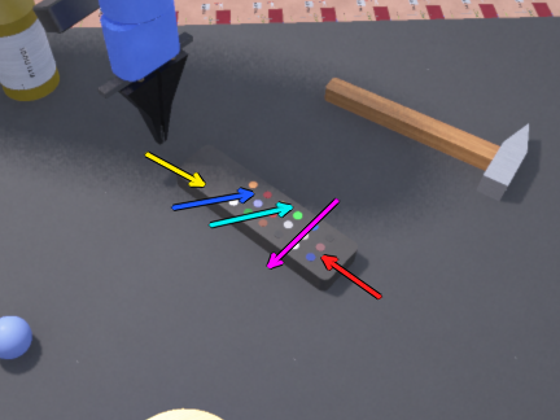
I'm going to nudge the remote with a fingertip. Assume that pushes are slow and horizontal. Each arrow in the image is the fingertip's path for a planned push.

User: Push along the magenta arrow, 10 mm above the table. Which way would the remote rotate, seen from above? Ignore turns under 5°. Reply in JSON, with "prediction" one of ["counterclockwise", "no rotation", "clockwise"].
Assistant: {"prediction": "clockwise"}
